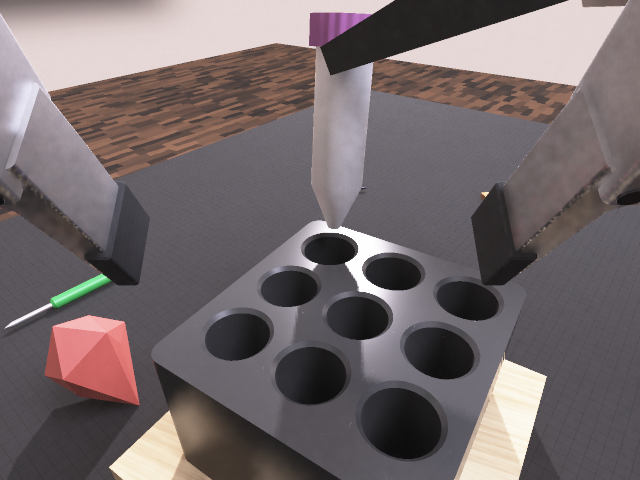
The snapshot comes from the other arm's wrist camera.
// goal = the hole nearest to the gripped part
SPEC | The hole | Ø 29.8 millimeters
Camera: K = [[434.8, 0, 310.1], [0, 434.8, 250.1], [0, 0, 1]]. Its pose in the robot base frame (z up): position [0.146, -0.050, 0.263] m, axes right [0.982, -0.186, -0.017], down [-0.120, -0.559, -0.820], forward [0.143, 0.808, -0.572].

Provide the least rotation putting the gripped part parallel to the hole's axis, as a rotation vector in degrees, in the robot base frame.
[8, -5, 0]
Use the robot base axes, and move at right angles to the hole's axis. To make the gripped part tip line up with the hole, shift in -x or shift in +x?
-x
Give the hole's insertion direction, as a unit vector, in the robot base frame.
[0.00, 0.00, -1.00]
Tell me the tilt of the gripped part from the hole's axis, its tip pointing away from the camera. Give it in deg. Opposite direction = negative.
-8.8
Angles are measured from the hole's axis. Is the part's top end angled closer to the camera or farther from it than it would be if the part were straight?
It's angled farther from the camera.
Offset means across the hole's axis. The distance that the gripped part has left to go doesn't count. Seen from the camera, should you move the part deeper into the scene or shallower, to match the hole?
Shallower
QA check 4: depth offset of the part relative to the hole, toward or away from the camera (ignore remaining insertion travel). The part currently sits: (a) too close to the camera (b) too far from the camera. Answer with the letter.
b
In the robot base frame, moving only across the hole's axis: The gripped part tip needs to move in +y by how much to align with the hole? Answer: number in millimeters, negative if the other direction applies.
-6.5
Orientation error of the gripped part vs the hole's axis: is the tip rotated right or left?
left
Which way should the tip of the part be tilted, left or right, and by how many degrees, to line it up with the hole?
Right, 2.6 degrees
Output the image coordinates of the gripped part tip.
(333,226)
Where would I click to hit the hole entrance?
(329,247)
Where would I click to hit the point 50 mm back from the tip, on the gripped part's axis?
(339,140)
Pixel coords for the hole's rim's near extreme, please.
(329,263)
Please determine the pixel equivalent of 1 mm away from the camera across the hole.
1.0
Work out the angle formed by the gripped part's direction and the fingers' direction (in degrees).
65.4 degrees
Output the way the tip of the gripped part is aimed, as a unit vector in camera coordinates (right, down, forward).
[-0.04, 0.90, 0.44]
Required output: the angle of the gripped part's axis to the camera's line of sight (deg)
67.1 degrees
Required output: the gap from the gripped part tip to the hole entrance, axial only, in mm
10.0 mm
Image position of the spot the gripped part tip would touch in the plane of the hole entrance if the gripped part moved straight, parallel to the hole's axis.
(333,241)
